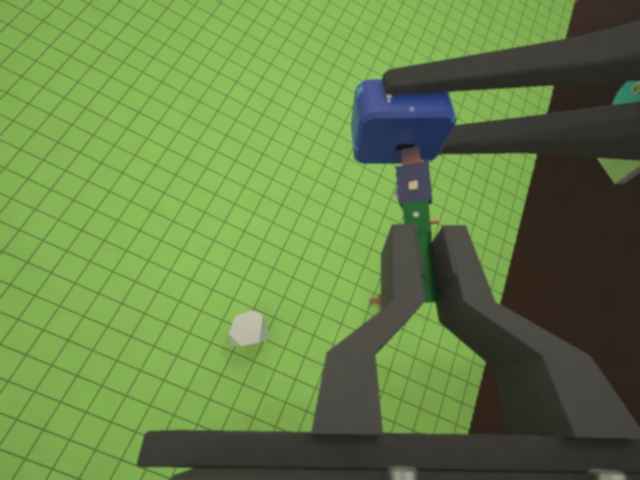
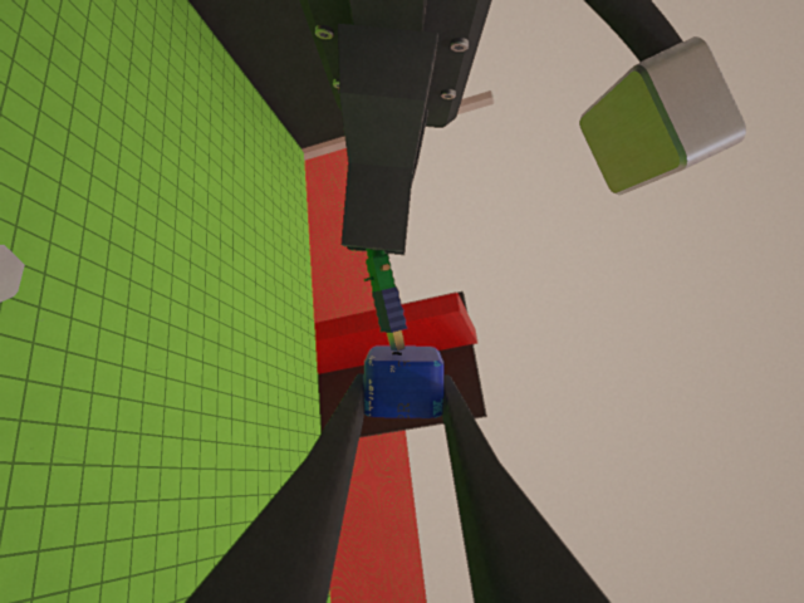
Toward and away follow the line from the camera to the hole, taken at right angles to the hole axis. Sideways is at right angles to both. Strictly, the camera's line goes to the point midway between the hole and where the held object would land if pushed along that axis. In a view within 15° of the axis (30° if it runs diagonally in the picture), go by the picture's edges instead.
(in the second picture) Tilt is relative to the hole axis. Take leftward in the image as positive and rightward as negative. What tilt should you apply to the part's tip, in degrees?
14°
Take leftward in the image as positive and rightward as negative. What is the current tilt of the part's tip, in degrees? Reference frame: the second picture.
-14°
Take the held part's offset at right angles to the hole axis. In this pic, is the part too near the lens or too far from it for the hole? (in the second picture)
Too near
